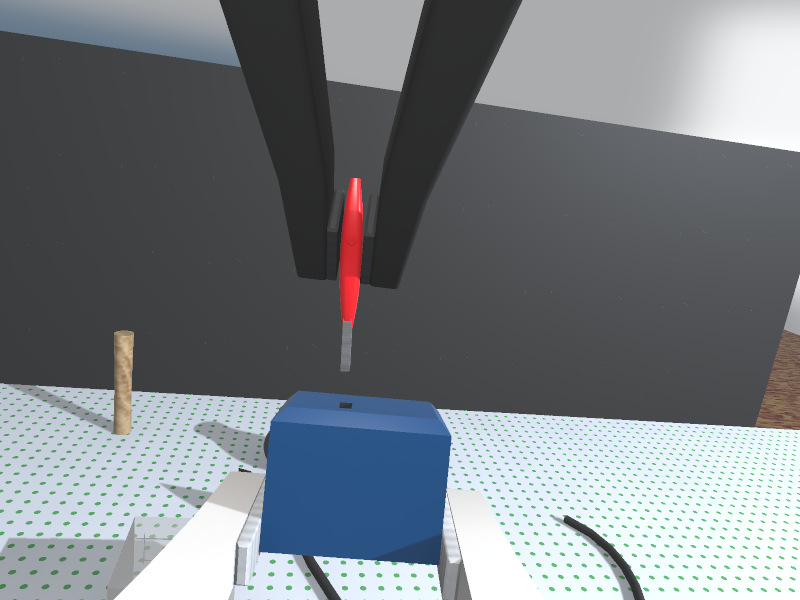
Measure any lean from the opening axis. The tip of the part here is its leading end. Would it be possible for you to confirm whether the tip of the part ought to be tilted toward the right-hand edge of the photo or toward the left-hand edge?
It ought to be tilted toward the left-hand edge.

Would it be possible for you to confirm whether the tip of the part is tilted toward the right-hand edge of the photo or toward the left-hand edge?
It is tilted toward the right-hand edge.

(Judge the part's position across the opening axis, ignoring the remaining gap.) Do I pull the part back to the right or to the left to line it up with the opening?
right

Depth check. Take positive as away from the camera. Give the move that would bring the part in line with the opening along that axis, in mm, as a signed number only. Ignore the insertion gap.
-18

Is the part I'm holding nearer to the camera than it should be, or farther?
It's farther than it should be.
